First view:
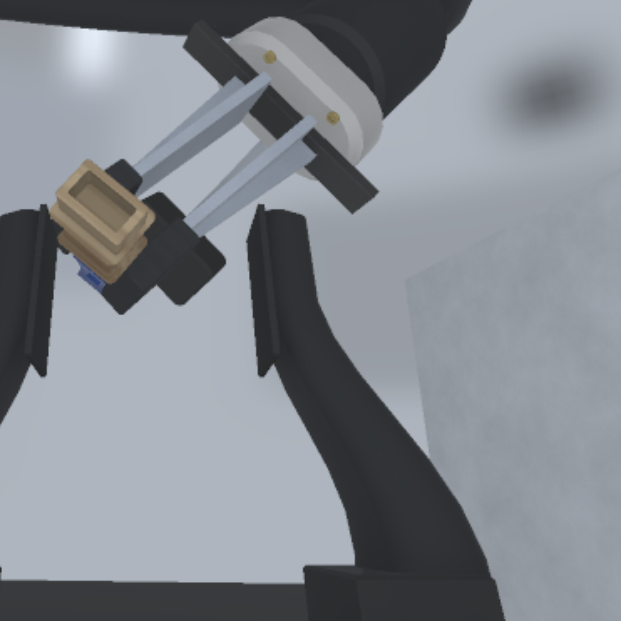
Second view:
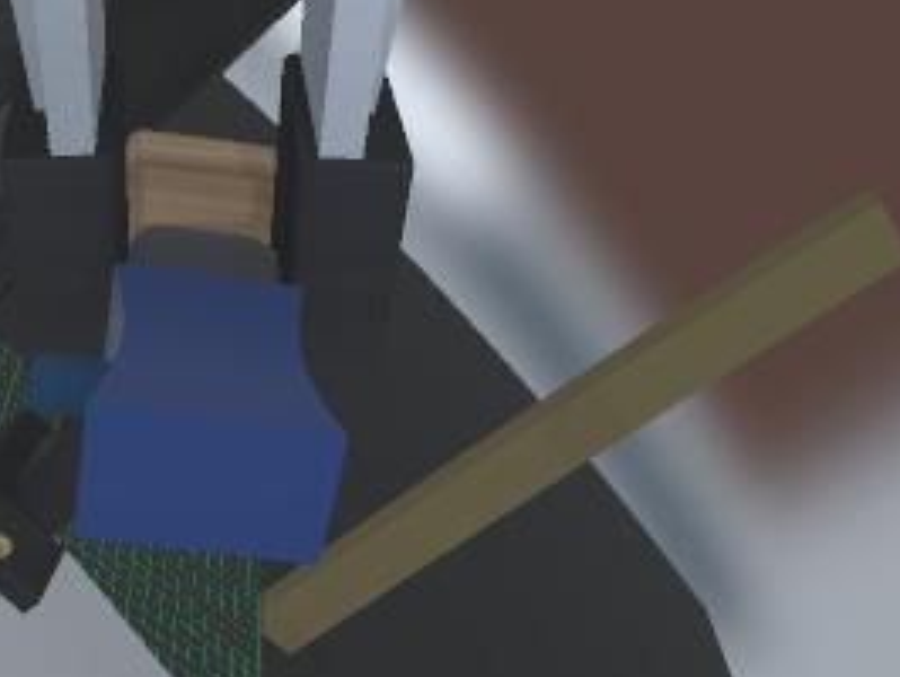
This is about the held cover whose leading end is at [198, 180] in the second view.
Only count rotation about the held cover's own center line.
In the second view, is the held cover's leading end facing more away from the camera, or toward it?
away
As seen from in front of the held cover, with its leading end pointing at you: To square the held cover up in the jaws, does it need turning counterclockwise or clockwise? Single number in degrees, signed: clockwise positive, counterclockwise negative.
7
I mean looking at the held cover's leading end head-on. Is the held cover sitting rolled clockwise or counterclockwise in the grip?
counterclockwise
